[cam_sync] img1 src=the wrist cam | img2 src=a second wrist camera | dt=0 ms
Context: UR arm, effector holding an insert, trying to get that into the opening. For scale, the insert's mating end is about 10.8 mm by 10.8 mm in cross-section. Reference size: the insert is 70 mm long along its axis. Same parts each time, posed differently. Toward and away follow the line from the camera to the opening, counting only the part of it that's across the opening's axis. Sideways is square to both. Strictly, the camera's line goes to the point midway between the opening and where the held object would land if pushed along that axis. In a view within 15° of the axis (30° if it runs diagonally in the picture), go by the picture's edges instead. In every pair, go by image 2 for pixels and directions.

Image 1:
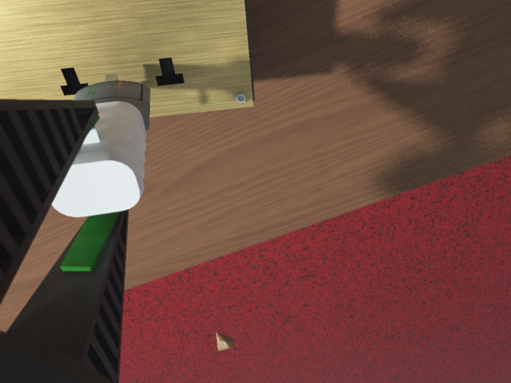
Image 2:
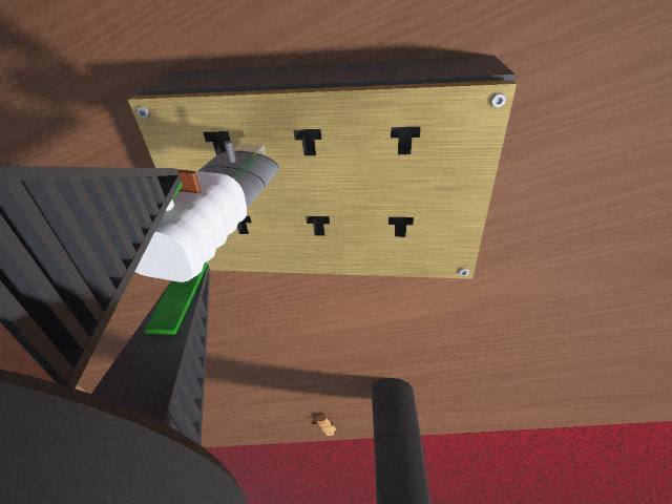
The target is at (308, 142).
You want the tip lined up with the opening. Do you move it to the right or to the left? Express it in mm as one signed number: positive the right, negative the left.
16.5

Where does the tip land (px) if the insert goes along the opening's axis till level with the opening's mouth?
(262, 145)

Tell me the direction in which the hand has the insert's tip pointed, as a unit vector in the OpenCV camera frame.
[0.24, -0.61, 0.76]

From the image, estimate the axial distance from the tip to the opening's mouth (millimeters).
11.5 mm

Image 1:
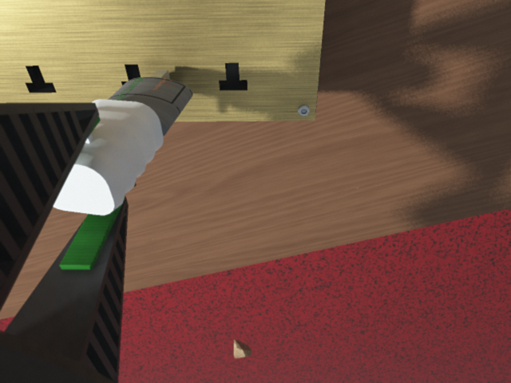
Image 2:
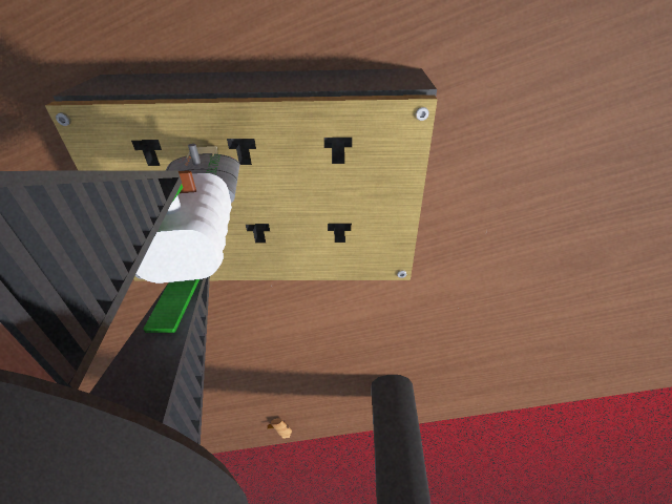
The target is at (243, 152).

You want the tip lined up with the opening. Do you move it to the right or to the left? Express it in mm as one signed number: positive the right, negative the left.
14.8

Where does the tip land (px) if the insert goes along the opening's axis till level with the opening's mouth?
(210, 153)

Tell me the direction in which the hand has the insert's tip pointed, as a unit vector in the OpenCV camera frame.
[-0.15, -0.60, 0.78]

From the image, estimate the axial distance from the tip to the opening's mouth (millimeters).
5.2 mm

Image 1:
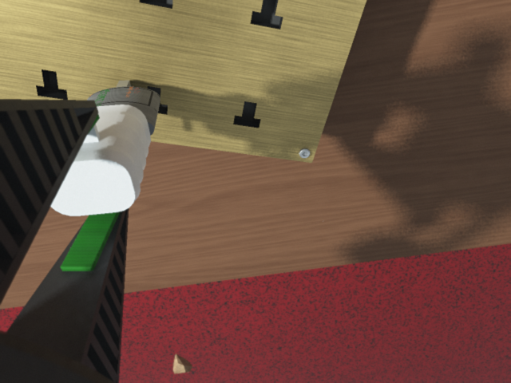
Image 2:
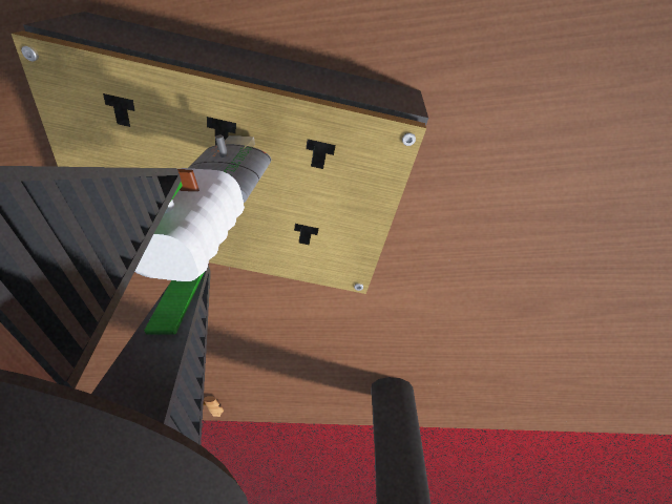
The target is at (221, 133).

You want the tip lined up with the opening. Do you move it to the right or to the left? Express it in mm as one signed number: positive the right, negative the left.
-10.5

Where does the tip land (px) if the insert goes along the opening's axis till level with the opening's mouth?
(246, 145)

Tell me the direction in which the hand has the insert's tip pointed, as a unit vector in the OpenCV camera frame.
[0.17, -0.66, 0.73]

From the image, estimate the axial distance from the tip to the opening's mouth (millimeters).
2.4 mm
